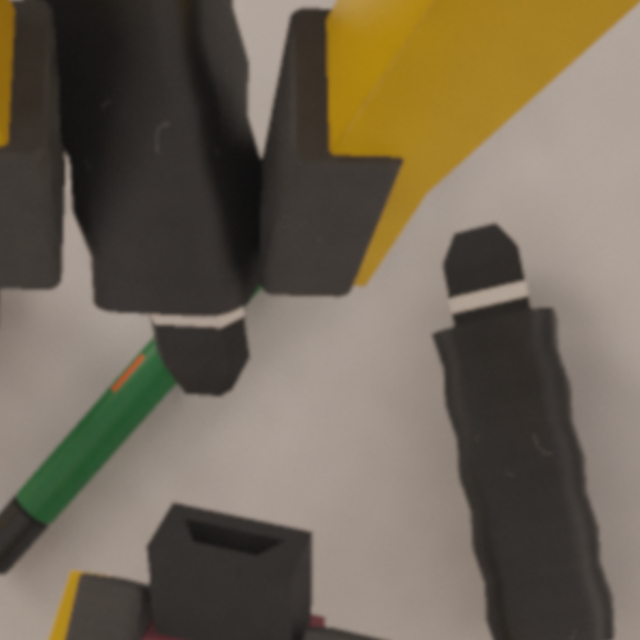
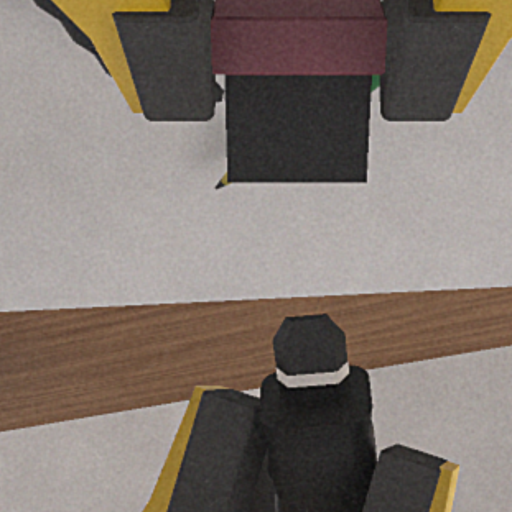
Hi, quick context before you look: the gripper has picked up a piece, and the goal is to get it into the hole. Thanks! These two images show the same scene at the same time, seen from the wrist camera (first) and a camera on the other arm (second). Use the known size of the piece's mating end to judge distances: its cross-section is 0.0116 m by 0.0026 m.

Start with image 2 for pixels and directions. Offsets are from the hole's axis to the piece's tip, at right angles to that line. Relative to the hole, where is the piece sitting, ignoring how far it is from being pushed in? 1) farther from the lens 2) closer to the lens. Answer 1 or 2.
2

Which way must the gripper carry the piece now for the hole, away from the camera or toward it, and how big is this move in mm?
Away from the camera, 1.9 mm.

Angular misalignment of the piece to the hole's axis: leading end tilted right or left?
Left

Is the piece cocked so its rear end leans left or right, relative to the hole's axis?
Right

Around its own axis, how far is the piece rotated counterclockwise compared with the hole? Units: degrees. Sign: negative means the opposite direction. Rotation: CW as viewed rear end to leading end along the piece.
+1
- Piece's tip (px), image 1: (204, 392)
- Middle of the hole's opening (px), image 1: (229, 538)
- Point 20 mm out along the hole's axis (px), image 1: (224, 414)
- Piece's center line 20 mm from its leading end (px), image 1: (177, 238)
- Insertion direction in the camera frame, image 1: [0.06, 0.77, 0.64]
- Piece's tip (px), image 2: (305, 317)
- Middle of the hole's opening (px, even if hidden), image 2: (296, 169)
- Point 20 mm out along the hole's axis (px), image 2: (295, 287)
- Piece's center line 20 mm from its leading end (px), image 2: (318, 418)
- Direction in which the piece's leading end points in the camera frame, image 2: [-0.11, -0.86, -0.50]
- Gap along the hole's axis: 24.3 mm
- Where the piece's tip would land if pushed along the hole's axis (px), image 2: (308, 175)
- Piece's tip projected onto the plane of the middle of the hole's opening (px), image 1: (212, 546)

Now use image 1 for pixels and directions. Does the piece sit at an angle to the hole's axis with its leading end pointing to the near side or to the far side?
Near side

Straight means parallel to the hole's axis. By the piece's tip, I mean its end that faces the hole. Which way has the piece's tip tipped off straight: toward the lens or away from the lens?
Toward the lens, by 2°.
